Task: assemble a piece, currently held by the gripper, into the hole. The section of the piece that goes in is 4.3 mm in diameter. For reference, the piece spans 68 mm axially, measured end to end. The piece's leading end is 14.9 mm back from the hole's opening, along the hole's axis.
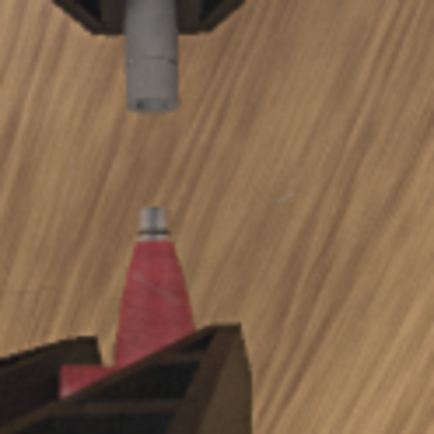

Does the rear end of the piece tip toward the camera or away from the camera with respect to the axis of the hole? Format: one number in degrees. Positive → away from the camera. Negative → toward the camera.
0

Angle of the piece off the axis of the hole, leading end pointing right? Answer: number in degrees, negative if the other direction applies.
0
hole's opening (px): [152, 105]
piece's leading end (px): [153, 210]
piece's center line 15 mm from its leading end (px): [156, 320]
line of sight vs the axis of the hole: 71°
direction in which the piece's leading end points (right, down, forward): [-0.02, -0.97, 0.24]
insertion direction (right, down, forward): [-0.02, -0.97, 0.24]
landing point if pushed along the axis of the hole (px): [151, 105]
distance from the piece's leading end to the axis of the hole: 0.1 mm
